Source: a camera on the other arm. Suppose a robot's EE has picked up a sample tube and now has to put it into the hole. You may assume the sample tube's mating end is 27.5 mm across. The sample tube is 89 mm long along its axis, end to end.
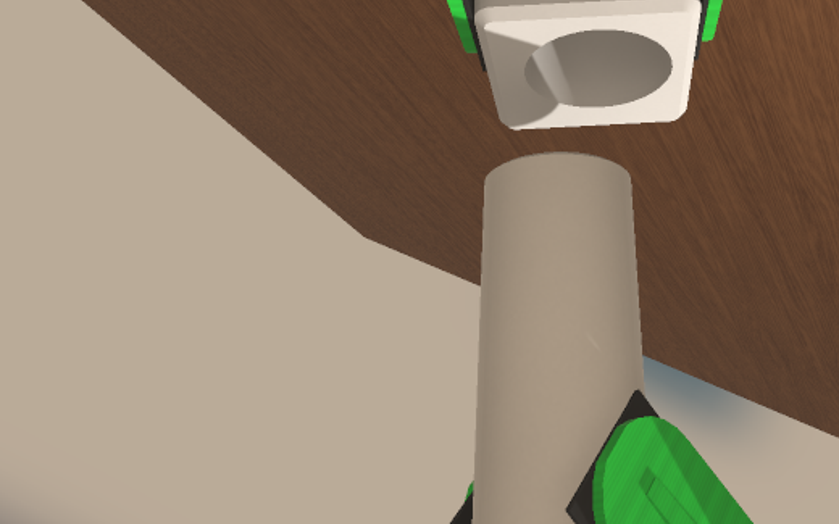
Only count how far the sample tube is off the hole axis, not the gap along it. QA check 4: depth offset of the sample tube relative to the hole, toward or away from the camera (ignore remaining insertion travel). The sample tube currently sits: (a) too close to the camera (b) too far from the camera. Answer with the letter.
b
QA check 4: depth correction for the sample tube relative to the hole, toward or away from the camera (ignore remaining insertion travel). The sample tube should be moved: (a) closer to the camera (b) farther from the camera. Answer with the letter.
a
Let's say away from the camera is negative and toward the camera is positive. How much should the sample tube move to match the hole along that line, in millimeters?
+11.3 mm
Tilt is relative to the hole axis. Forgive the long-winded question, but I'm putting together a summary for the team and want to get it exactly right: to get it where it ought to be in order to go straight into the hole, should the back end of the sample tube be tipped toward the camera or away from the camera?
Toward
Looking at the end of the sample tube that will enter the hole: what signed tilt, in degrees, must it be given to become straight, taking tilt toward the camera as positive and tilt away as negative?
-2°
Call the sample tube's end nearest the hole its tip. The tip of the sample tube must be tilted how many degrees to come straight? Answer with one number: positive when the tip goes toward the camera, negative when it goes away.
-2°
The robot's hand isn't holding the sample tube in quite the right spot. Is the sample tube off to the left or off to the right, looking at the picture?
It's off to the left.
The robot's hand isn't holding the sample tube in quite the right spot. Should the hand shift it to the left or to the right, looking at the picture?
It should shift it to the right.
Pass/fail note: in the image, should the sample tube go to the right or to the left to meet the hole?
To the right
